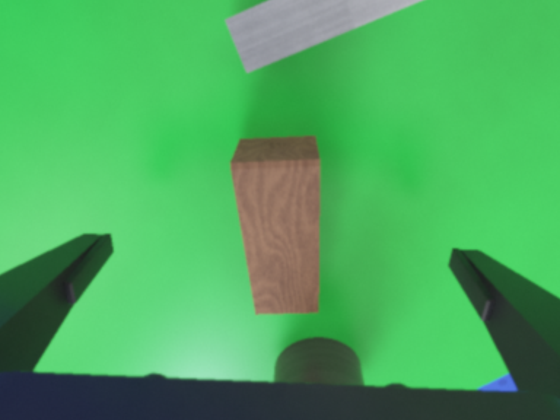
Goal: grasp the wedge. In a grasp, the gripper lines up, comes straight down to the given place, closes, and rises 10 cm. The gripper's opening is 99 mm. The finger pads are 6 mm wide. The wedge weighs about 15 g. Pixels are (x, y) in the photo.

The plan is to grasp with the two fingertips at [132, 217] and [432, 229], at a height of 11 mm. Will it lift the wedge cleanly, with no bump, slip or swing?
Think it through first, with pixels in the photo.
Way in: clear.
The fingers overlap it by 7 mm from their tips.
Width at the pads: 25 mm
Once gripped, the pads press on it about 5° from head-on.
Weight: about 15 g
Center of mass: [280, 219], 1 mm horizontally from the middle of where it's gripped
The pads can hold that.
Answer: Yes
